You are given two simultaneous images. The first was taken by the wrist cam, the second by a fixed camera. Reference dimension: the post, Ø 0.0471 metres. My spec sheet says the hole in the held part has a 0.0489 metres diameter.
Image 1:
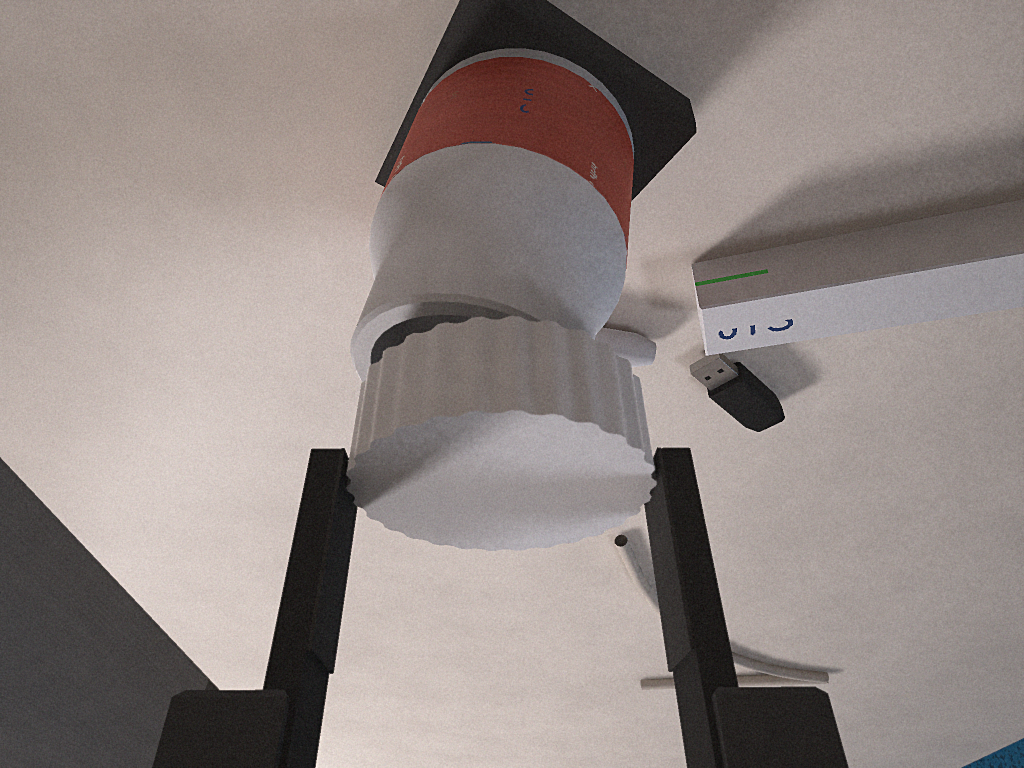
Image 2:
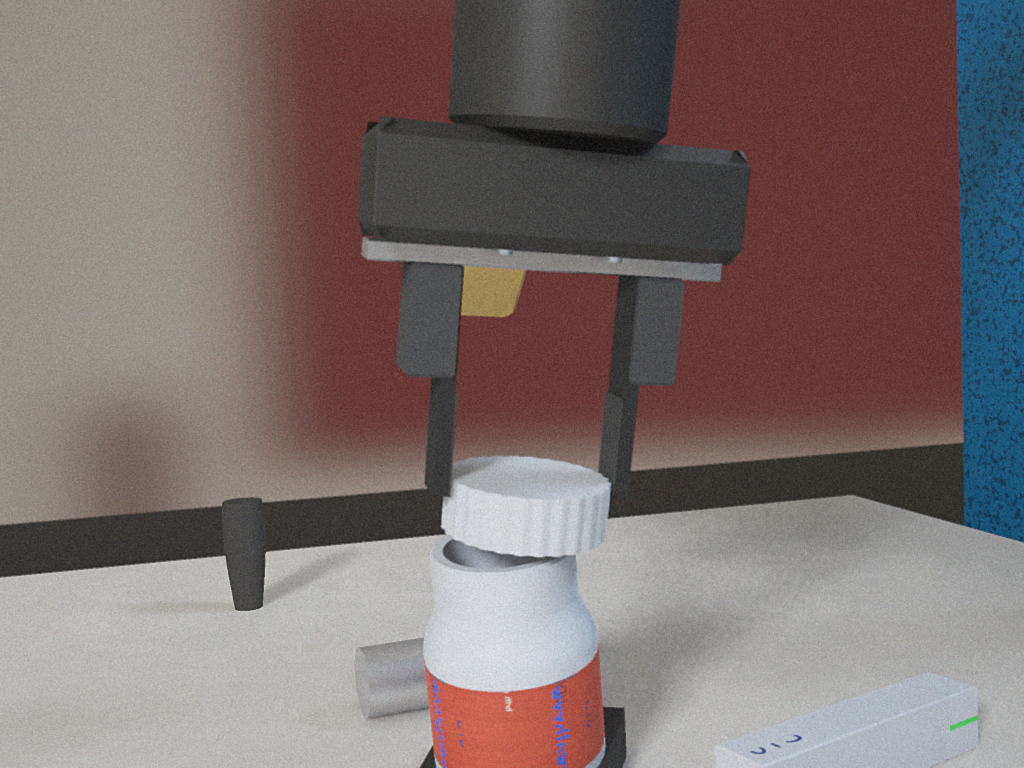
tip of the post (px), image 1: (467, 382)
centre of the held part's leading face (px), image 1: (501, 409)
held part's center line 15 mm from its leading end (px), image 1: (501, 480)
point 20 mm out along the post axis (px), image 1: (445, 473)
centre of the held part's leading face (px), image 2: (523, 529)
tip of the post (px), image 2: (501, 545)
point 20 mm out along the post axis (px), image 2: (496, 486)
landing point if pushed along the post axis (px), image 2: (524, 542)
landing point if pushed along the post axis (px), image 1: (505, 390)
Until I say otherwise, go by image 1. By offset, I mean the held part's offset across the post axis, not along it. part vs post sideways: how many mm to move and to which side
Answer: 7.4 mm, left
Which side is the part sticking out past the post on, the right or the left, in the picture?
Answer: right
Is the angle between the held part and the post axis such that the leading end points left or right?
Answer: left
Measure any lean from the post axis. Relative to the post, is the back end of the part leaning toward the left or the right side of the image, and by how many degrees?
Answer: Toward the right side, 9.4 degrees
